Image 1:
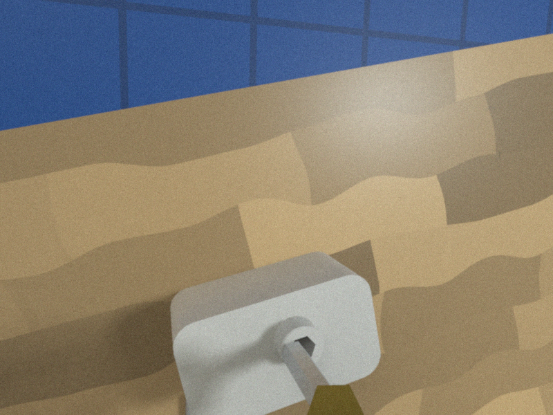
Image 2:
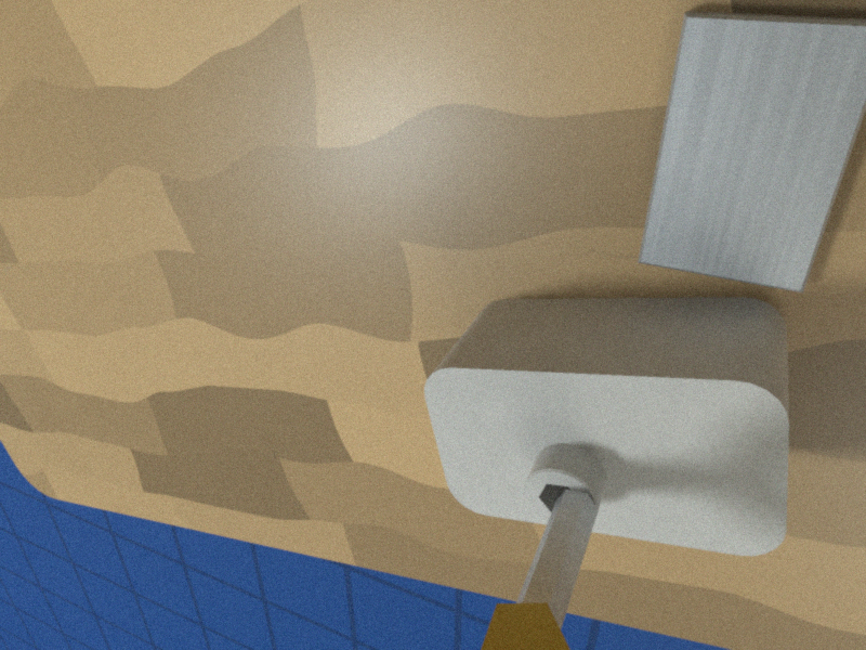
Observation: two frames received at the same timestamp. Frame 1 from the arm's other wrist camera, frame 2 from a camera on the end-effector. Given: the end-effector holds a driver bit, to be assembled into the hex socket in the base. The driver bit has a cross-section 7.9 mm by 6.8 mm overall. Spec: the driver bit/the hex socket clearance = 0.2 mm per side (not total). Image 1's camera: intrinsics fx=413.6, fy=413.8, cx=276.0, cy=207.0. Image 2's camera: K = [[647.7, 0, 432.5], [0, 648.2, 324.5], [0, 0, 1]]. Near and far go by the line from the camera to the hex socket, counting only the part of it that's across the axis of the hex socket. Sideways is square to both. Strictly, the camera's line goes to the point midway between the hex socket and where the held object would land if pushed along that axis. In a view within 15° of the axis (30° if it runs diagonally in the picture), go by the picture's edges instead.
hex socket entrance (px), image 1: [303, 348]
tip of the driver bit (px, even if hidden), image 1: [292, 352]
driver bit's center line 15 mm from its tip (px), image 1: [309, 378]
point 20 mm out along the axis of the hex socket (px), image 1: [328, 385]
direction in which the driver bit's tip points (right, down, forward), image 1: [-0.27, -0.15, 0.95]
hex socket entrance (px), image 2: [559, 500]
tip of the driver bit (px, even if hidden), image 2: [577, 503]
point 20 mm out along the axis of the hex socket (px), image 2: [527, 583]
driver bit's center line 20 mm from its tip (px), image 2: [547, 588]
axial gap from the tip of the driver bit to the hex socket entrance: 0.2 mm
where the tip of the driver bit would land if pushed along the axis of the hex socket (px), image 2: [577, 503]
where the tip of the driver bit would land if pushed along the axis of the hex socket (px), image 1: [292, 351]

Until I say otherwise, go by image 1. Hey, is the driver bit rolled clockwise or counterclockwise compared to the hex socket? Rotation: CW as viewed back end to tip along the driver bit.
clockwise

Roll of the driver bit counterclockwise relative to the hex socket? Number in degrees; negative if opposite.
-5
